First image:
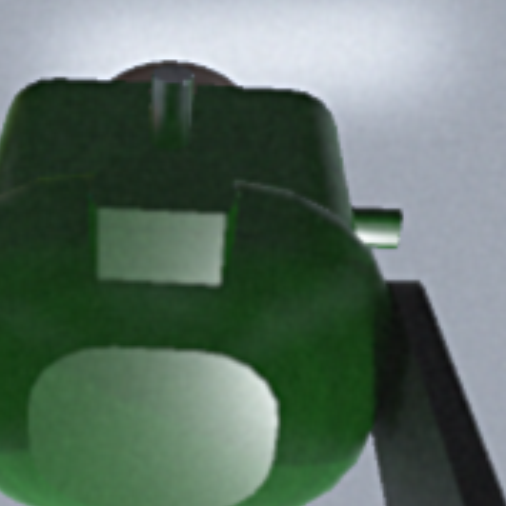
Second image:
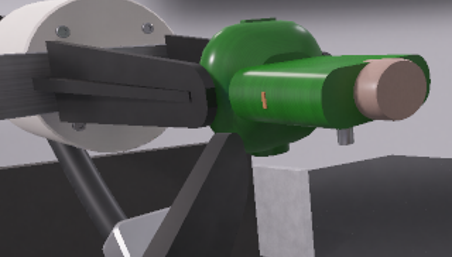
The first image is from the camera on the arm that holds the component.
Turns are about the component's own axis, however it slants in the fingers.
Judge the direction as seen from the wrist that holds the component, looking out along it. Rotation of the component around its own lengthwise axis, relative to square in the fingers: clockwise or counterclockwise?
clockwise
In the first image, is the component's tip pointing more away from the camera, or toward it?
away
